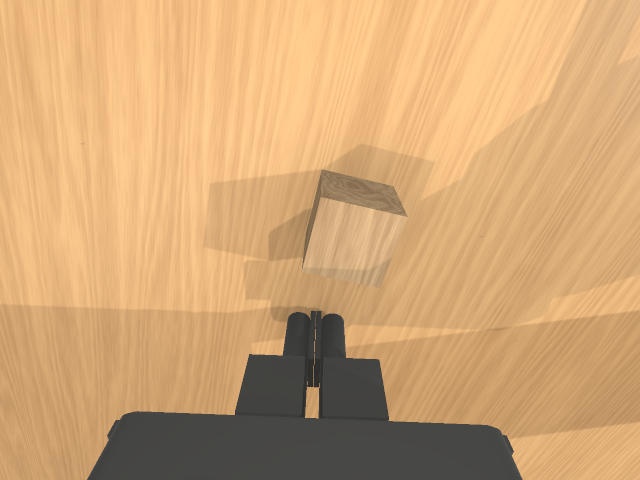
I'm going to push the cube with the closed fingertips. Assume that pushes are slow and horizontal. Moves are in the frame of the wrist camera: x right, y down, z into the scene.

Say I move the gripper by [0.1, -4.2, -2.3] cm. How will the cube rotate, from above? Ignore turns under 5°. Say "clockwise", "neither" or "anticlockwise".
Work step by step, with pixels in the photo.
The push goes from [315, 324] to [317, 232].
In the photo, it goes mostly up.
The center of mass is at [350, 226]. Projected to the push's height, it's at [348, 215].
The push's line passes left of the center of mass.
Pushing up, left of the center of mass, turns it clockwise.
Answer: clockwise

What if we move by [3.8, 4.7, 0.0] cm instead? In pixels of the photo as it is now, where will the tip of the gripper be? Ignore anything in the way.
[397, 426]

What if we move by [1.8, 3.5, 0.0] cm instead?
[355, 399]

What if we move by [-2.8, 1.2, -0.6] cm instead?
[253, 355]
